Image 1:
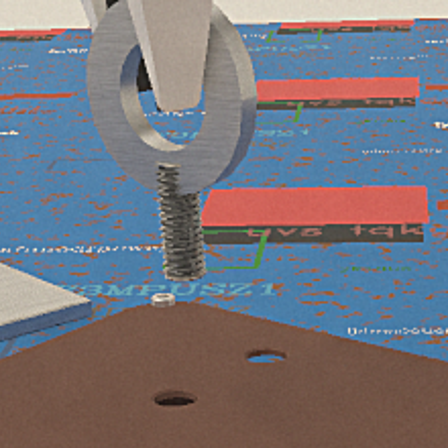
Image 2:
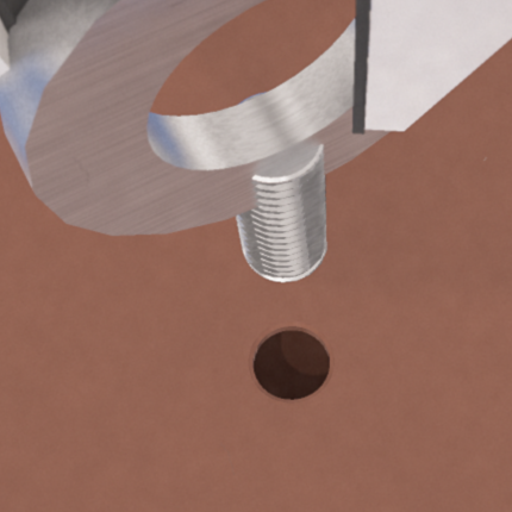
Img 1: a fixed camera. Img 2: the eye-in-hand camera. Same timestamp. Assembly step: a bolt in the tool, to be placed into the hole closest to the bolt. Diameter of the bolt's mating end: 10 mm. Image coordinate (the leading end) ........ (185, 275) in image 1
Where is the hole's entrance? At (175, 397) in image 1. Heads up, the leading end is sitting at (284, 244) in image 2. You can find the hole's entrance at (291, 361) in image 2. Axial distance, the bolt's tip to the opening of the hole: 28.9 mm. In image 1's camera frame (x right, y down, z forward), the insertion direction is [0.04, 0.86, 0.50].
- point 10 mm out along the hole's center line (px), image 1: (172, 357)
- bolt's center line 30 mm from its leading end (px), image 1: (174, 143)
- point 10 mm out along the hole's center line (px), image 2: (290, 337)
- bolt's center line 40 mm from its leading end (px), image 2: (265, 58)
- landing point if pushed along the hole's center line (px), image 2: (287, 328)
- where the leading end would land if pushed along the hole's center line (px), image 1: (192, 392)

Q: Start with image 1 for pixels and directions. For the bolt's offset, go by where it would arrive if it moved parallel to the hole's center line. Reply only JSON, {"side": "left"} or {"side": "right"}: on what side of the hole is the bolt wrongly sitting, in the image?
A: {"side": "right"}

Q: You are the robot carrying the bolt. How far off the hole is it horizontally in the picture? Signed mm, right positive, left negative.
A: +4.1 mm

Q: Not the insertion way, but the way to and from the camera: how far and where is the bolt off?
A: 2.4 mm too far from the camera

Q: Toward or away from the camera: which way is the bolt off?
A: Away from the camera

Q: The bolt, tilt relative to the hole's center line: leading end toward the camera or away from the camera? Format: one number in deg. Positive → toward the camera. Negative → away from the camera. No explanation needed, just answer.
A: 1

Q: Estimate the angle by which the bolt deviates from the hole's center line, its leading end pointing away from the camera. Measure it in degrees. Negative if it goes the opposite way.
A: -1

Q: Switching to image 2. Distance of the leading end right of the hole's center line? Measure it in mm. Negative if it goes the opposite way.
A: -0.4

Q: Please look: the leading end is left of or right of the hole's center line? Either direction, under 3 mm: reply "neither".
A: neither
